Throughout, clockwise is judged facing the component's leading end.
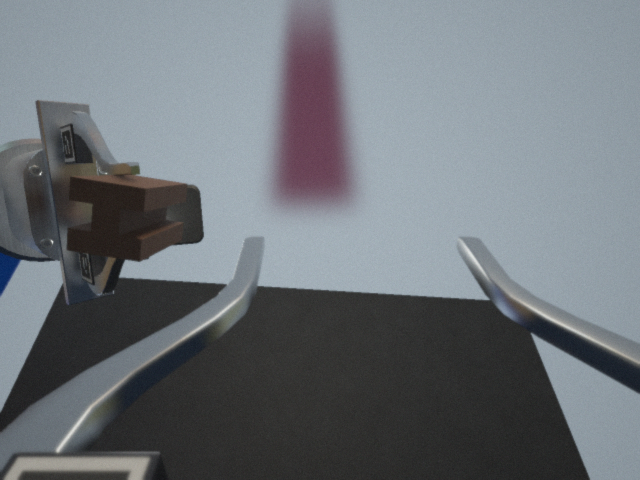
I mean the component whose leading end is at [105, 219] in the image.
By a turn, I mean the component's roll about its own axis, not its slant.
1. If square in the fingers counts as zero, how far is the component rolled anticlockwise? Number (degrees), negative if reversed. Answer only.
-11
